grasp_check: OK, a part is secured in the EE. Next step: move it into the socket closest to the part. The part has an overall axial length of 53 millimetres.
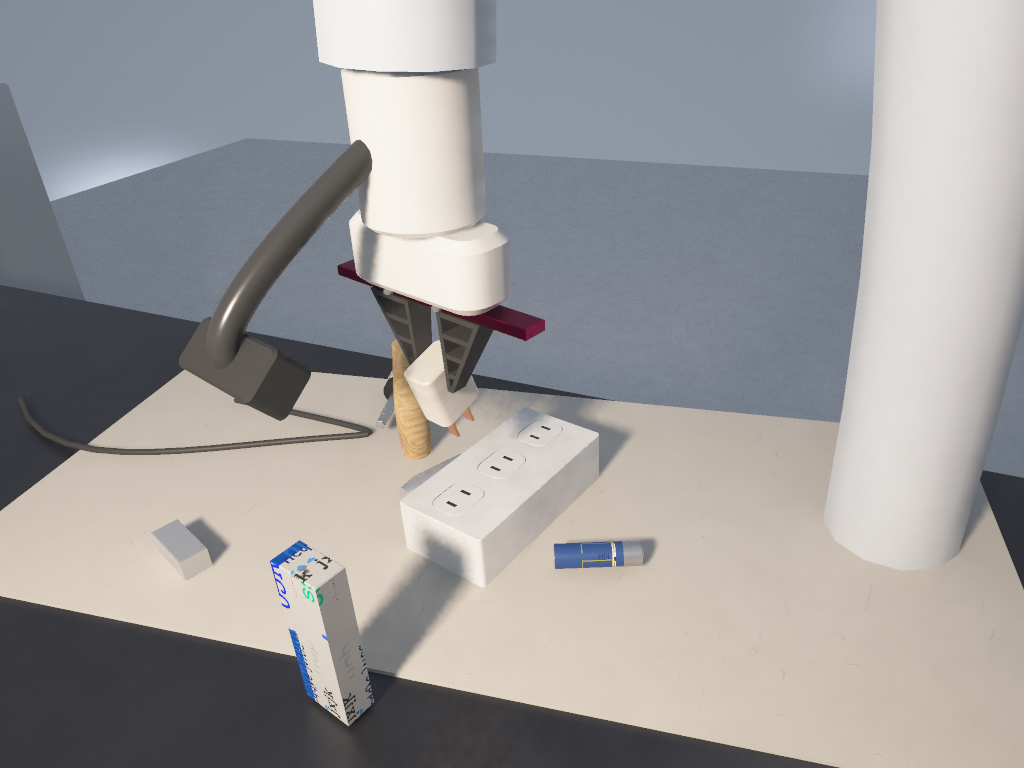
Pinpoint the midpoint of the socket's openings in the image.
(458, 498)
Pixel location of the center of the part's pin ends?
(462, 426)
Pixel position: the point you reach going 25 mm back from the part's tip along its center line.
(449, 397)
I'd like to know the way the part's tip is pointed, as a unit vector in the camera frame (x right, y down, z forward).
[0.25, 0.67, 0.70]
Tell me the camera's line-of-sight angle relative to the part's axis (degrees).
44.4
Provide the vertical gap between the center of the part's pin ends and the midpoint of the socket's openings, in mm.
45.3
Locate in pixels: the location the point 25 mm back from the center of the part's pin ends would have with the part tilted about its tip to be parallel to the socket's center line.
(458, 388)
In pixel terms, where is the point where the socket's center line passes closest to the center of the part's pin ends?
(451, 433)
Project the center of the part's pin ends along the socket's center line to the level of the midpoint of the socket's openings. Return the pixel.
(469, 490)
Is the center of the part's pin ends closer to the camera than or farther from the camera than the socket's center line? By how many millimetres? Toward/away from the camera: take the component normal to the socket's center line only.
5.9 mm farther
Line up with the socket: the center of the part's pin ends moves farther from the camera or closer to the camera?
Closer
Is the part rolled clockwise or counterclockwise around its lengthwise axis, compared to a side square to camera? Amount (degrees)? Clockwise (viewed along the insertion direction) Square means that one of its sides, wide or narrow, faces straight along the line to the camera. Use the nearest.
30.5 deg counterclockwise
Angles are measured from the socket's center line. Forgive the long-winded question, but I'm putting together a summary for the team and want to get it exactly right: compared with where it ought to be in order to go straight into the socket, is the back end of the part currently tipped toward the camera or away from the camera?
Toward
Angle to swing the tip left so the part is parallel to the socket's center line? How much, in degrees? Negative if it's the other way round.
+13.5
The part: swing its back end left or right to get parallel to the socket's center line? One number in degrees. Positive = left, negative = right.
-13.5
